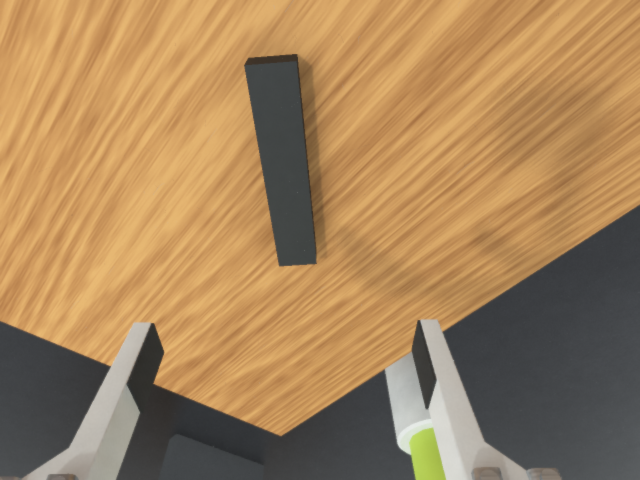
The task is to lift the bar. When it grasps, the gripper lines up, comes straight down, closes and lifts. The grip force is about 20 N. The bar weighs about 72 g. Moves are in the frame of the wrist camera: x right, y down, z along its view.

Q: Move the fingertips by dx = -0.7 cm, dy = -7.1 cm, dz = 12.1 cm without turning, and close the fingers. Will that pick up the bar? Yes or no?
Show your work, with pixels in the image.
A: Open fingertips: (220, 186) and (361, 185)
Their height above the table: 2.4 cm
Way in: clear.
Between the pads: nothing. They close 0.6 cm short of it.
Answer: No

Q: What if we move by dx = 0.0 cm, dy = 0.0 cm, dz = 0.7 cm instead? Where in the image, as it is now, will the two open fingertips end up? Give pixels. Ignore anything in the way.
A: (167, 333) and (409, 330)

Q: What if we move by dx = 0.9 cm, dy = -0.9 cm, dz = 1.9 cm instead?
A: (200, 303) and (425, 301)

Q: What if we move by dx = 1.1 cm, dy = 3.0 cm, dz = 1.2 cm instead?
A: (198, 406) and (434, 403)

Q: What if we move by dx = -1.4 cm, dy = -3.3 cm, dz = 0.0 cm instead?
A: (121, 248) and (376, 246)
